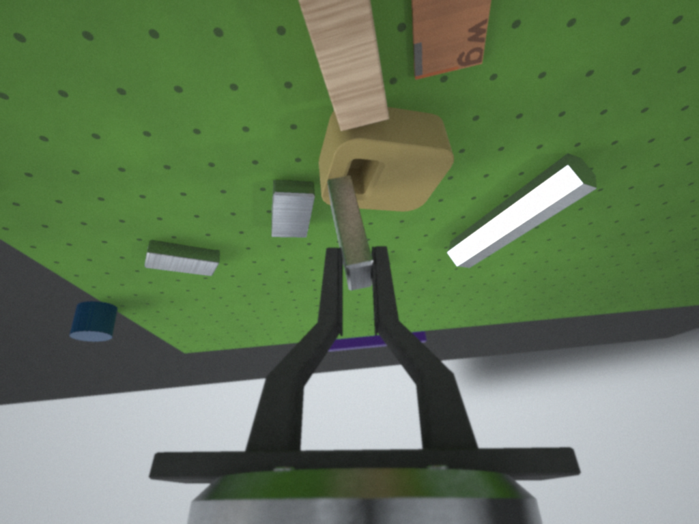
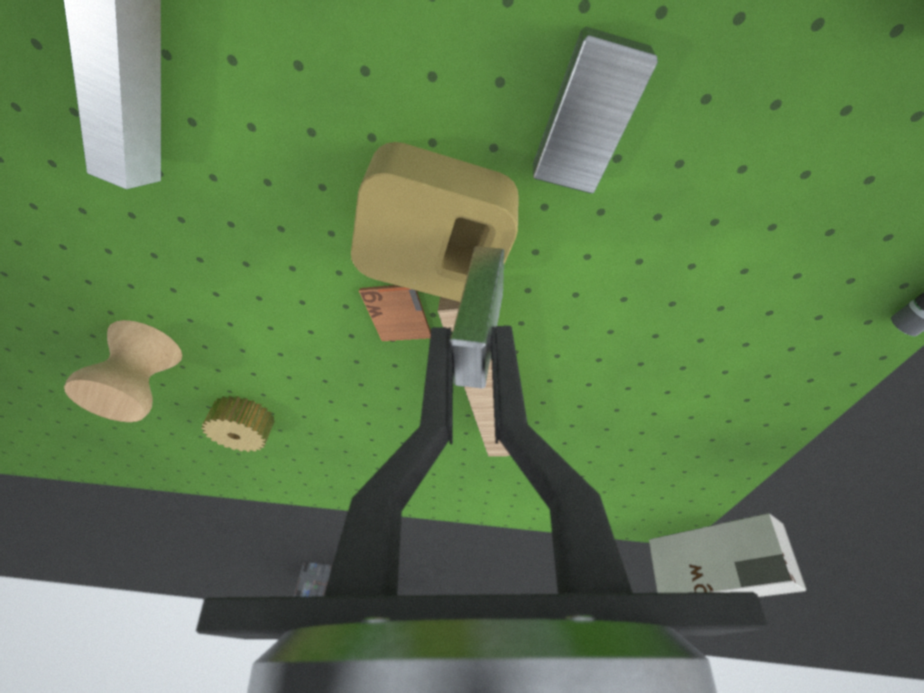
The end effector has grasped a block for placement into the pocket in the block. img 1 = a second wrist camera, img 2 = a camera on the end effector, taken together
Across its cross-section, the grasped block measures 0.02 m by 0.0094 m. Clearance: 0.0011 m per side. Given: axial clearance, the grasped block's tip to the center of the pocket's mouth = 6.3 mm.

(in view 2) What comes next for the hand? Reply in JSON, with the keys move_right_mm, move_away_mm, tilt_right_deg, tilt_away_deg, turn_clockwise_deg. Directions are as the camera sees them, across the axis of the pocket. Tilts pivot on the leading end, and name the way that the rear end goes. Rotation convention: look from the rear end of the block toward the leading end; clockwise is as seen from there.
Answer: {"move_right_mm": -9.0, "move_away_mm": -1.3, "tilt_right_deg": 5, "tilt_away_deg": -2, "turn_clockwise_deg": 17}

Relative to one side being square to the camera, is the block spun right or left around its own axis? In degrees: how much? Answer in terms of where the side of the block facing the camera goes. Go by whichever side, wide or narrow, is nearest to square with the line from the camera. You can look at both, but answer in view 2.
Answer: 9° left
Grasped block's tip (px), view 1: [340, 192]
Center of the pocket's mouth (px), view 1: [359, 181]
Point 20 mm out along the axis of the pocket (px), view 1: [365, 220]
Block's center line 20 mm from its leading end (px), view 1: [349, 232]
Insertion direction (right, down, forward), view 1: [-0.10, -0.89, 0.45]
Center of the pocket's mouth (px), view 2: [463, 251]
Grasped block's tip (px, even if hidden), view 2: [489, 270]
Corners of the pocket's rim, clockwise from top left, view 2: [455, 219], [491, 229], [471, 280], [439, 271]
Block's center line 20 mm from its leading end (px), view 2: [479, 314]
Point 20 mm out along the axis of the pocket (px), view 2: [458, 292]
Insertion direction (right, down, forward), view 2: [0.09, -0.75, 0.65]
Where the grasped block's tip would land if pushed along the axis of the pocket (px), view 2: [490, 257]
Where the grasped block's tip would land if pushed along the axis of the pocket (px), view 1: [338, 180]
